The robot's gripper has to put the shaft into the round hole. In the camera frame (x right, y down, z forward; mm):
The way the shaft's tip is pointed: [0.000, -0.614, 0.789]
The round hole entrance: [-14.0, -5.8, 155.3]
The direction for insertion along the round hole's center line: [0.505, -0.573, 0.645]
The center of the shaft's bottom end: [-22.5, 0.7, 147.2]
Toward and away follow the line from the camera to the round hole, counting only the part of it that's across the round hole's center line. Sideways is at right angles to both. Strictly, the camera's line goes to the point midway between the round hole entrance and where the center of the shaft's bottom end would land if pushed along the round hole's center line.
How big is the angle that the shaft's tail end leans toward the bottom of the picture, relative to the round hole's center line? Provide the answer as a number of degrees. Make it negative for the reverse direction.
21
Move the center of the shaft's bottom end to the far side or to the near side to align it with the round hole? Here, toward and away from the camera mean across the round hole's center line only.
near side
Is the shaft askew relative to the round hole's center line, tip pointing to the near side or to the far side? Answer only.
far side
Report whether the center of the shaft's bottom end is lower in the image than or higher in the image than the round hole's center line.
higher
